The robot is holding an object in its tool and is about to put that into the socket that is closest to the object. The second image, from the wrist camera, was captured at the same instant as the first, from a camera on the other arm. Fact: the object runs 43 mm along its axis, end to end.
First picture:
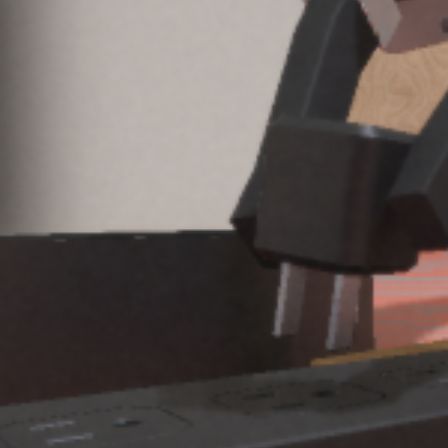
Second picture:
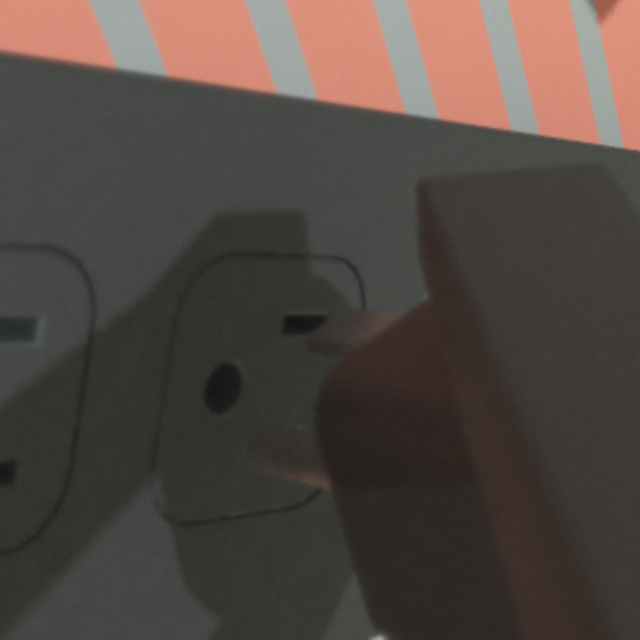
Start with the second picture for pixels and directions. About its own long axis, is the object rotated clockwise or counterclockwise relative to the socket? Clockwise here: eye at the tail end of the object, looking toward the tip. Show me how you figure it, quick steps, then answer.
Across its tip, its midline runs from (286,347) to (325,479)
Matched to the socket, that would run from (311,339) to (301,490)
So it's rolled about 27° counterclockwise
So: counterclockwise
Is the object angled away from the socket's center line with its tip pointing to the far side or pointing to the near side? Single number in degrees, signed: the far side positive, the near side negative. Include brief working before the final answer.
If it were straight, the object would be seen about 53° from end-on
It's seen about 46° from end-on
Its tail end leans 53 - 46 = 7° to the near side, so its tip points to the far side
So: 7
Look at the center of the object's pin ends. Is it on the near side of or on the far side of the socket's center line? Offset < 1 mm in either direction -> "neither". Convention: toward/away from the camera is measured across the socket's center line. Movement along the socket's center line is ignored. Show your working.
The second picture: tip at (306,414), socket at (264,387)
The first picture: tip at (326,339), socket at (298,397)
Let g be the gap along the axis, d the offset away from the second picture's camera, and s the offset downward in the second picture
s ≈ 1.2 mm
In the second picture it looks 4.5 mm out along the axis: 0.78 g + 0.62 d = 4.5
In the first picture it looks 5.9 mm across the axis (right is positive): -0.98 d - 0.21 s = 5.9
Solving: g = 10.8 mm, d = -6.3 mm
So: near side
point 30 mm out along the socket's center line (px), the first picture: (294,245)
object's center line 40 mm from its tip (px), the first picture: (352,142)
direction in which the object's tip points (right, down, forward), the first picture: [-0.14, 0.99, 0.04]
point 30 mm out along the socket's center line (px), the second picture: (516,472)
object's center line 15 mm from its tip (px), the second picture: (428,439)
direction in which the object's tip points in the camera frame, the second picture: [-0.65, -0.04, 0.76]
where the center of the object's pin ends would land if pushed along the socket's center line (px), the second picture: (223,385)
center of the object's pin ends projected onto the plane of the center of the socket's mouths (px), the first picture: (327,393)
